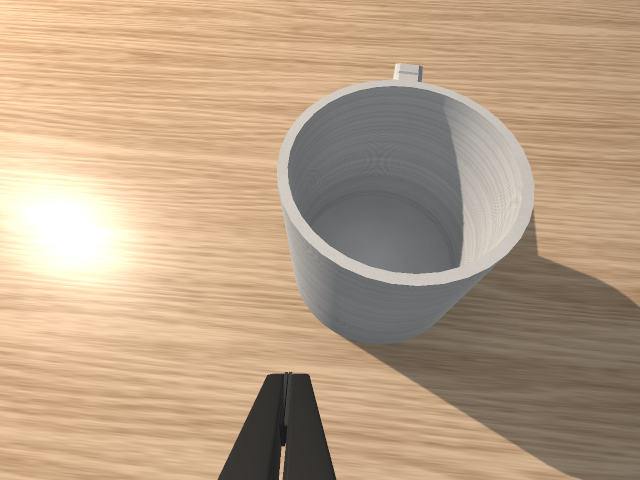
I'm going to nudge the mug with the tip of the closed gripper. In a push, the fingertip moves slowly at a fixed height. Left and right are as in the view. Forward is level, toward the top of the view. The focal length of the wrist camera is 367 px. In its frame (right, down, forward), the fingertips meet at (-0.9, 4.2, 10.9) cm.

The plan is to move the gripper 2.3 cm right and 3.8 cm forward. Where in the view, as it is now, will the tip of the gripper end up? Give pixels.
(359, 264)

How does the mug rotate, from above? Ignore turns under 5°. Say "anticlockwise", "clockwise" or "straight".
straight

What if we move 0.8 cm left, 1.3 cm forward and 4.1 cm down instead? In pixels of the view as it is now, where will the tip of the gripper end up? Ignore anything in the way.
(279, 359)

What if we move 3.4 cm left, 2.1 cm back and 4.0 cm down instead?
(203, 455)

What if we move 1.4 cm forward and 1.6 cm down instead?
(293, 344)

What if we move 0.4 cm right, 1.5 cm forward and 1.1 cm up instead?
(303, 321)
